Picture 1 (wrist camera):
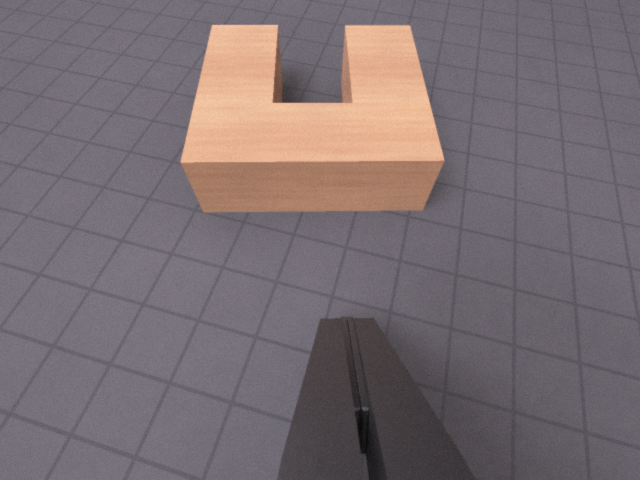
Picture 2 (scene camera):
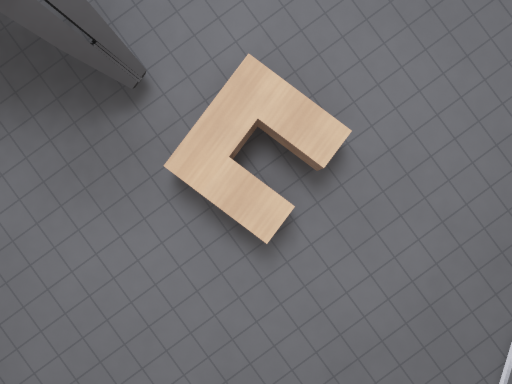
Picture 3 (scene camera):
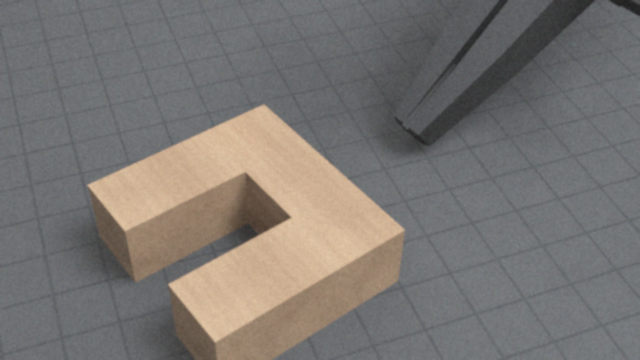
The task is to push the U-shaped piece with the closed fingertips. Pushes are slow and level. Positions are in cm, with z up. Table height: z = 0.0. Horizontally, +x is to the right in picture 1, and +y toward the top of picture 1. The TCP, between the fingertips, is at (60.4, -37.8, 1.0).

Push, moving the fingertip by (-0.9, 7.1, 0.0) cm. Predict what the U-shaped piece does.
It slides along with almost no turn.

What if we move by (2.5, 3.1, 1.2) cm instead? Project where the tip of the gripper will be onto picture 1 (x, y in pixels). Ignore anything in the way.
(420, 228)

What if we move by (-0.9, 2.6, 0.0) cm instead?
(316, 259)
